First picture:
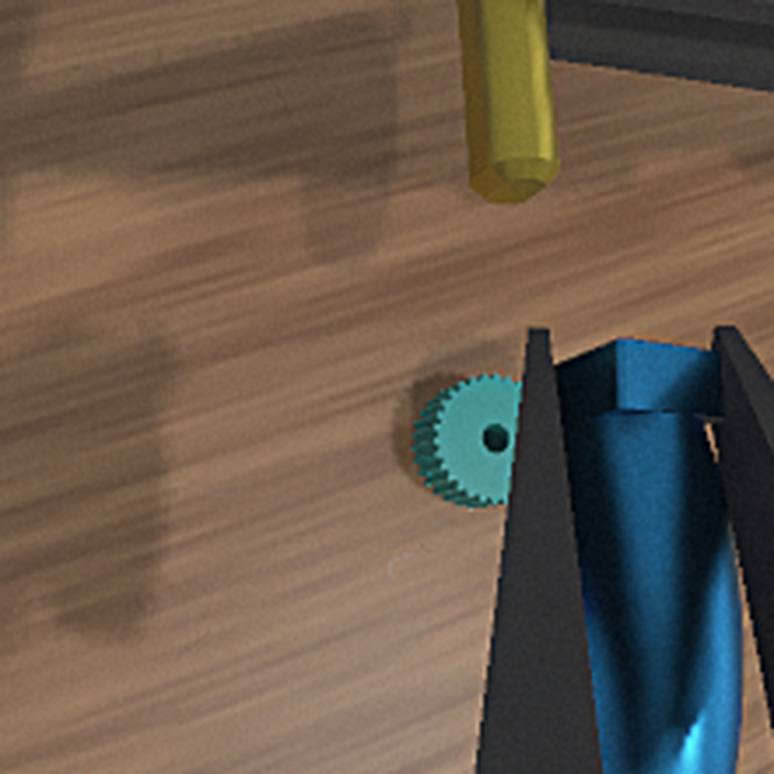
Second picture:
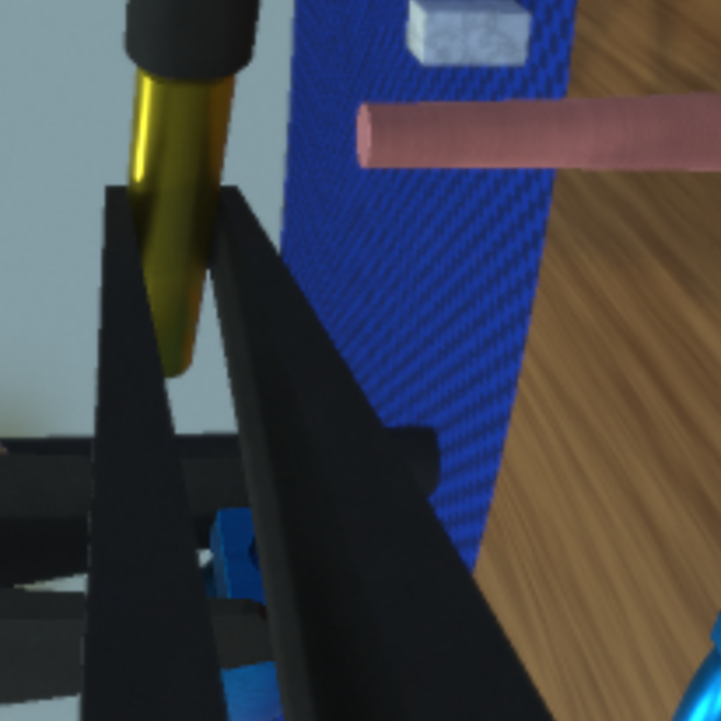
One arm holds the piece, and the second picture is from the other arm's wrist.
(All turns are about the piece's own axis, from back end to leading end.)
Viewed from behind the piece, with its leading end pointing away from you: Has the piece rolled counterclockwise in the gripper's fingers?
no
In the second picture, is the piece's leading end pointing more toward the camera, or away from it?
toward
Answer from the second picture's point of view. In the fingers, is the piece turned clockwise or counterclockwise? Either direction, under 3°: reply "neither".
counterclockwise
